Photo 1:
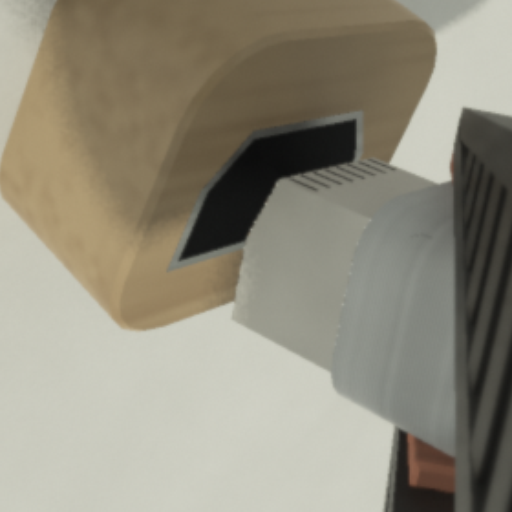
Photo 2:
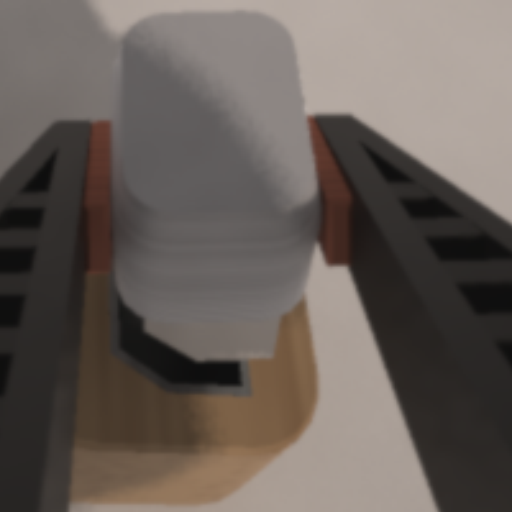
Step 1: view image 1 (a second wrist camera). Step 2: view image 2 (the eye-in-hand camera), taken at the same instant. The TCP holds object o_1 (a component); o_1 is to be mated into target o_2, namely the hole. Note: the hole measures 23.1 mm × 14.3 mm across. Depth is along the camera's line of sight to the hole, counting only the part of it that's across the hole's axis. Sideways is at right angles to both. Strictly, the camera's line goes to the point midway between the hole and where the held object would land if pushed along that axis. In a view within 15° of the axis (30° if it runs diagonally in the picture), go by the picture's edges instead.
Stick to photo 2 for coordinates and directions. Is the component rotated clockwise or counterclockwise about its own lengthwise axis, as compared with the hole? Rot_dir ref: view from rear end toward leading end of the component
Clockwise
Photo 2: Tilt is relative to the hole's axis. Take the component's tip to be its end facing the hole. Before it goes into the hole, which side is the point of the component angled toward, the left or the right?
It's angled toward the right.
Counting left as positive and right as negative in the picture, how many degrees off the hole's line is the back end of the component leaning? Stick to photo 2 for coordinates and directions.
15°
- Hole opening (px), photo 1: (282, 183)
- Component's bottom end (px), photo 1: (314, 229)
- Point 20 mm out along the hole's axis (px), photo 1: (419, 307)
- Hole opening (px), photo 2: (175, 284)
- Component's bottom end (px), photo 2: (202, 263)
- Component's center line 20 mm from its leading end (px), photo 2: (208, 169)
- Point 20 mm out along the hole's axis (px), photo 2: (231, 203)
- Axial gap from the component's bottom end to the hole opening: 5.9 mm
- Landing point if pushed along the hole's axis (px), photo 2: (187, 285)
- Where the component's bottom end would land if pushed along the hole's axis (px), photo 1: (276, 195)
